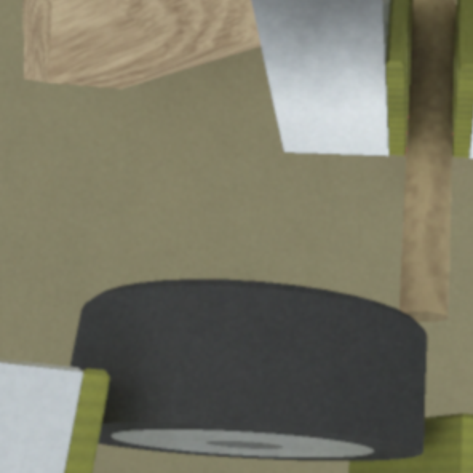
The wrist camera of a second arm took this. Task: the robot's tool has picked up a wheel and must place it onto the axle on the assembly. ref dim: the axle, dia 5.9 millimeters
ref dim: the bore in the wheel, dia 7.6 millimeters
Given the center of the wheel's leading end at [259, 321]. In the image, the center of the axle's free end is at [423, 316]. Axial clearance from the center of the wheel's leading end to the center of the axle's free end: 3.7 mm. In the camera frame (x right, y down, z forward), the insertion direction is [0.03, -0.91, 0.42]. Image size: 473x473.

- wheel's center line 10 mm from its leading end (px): [247, 422]
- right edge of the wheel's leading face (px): [426, 331]
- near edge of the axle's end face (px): [425, 311]
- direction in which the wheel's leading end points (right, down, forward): [0.04, -0.90, 0.43]
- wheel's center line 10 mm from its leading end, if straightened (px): [248, 422]
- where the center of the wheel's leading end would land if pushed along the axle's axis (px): [263, 286]
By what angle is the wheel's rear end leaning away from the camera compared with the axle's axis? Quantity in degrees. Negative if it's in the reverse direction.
-1
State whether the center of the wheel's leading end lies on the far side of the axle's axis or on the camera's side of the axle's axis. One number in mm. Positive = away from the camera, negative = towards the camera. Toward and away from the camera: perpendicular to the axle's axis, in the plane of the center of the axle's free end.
-10.9
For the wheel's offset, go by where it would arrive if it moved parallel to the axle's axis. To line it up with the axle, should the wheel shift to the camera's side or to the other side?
the other side
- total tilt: 1°
